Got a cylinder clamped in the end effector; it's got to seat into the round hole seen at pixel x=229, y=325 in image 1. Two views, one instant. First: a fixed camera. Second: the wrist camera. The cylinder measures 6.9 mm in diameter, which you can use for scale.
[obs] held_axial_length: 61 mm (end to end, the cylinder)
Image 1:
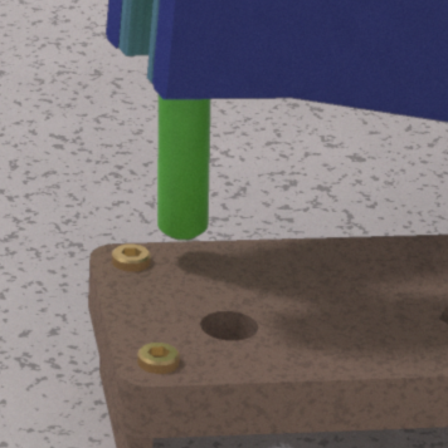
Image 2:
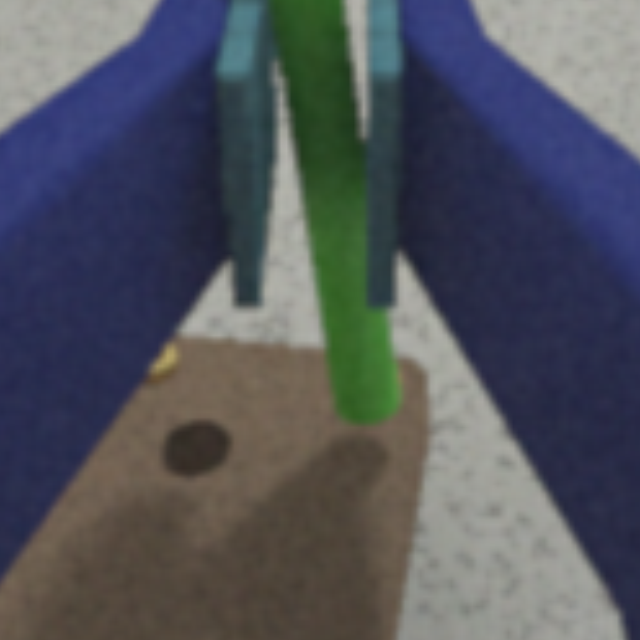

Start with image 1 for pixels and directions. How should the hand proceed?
Swing the cylinder's upper end 2° to the right and 5° further from the camera, pivoting on its lower end. Shift the cylinder 7 mm to the right and 17 mm nearer to the camera. Then slide it straight in.

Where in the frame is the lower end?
(182,230)

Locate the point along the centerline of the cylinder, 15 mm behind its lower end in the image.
(183,136)

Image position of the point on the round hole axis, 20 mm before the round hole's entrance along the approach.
(239,188)

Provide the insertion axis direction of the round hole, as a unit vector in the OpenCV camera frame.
[-0.03, 0.89, 0.46]

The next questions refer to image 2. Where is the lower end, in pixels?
(368,408)

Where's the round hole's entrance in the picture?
(195,448)

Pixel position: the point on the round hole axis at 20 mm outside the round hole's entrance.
(171,297)

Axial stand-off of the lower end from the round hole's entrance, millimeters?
4 mm

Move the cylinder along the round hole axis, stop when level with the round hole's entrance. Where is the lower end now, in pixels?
(370,440)

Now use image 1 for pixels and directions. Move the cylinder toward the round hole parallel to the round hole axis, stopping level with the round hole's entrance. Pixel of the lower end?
(181,259)

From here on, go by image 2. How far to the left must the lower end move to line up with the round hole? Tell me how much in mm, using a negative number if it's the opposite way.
18
